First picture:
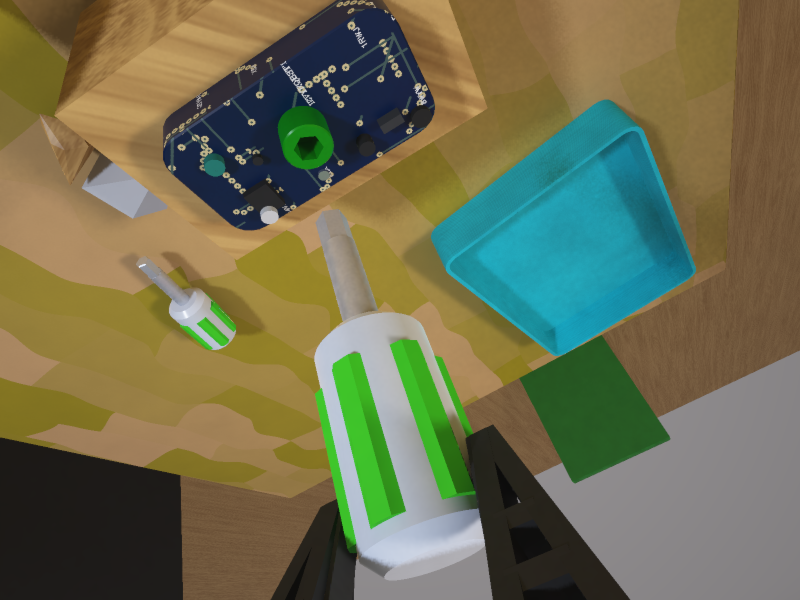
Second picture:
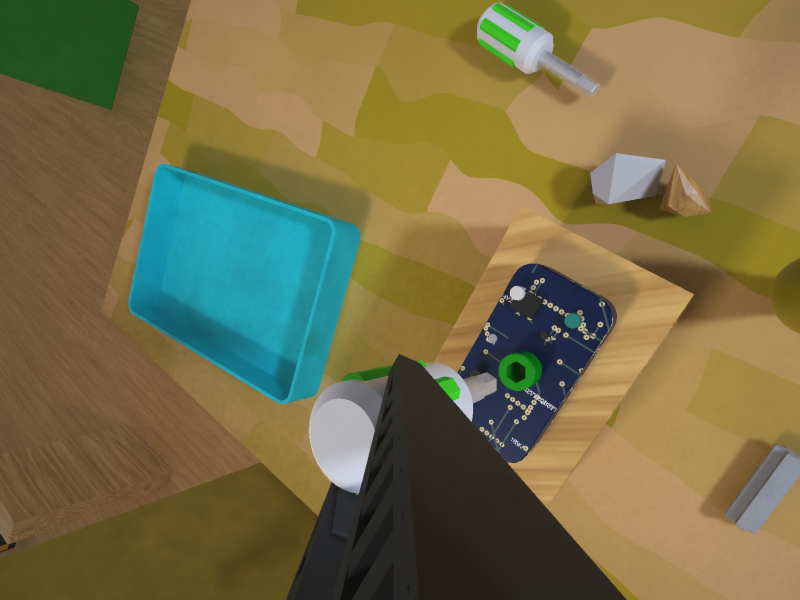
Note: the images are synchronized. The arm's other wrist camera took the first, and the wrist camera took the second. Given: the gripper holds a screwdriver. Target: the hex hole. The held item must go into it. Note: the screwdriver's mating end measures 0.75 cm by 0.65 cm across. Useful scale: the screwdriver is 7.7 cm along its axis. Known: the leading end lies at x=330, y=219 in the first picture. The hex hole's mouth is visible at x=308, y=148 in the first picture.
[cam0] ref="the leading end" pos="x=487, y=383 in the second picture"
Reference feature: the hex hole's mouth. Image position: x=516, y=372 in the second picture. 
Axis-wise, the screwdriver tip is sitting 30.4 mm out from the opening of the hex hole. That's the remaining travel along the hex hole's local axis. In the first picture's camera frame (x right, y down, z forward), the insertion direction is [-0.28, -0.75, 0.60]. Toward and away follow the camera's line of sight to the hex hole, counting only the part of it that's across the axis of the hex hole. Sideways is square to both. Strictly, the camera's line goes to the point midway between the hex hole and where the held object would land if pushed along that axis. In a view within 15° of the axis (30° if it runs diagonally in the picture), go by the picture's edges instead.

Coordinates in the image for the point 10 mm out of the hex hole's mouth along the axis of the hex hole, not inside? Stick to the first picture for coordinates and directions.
x=315, y=169
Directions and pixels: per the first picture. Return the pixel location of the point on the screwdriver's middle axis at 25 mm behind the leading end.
x=354, y=296
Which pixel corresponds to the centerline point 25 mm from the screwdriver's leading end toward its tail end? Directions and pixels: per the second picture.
x=455, y=396
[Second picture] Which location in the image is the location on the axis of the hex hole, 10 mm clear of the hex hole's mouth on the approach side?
x=507, y=375
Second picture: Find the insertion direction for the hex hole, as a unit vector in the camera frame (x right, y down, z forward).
[0.51, 0.00, 0.86]
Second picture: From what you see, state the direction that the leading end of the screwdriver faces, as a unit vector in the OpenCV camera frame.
[0.51, 0.00, 0.86]
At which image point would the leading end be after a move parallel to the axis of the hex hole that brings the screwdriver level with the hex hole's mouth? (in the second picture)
x=516, y=372
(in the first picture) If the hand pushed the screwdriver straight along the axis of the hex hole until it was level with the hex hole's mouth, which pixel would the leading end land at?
x=308, y=148
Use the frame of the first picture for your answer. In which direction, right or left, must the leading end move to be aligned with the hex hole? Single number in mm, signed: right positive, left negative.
0
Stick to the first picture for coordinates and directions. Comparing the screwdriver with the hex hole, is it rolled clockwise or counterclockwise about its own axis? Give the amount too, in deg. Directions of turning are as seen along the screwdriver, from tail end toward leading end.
0°
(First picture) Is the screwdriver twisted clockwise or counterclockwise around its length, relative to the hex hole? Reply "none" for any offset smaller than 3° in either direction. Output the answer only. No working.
none
